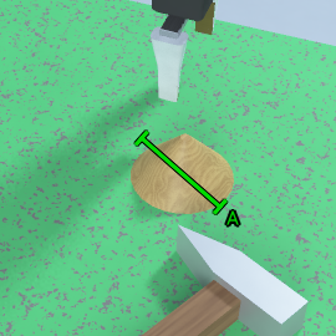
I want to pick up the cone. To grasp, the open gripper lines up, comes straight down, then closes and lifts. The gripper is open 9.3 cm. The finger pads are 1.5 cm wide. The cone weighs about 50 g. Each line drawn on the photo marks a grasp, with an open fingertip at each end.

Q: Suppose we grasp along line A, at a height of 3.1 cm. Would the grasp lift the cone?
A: No
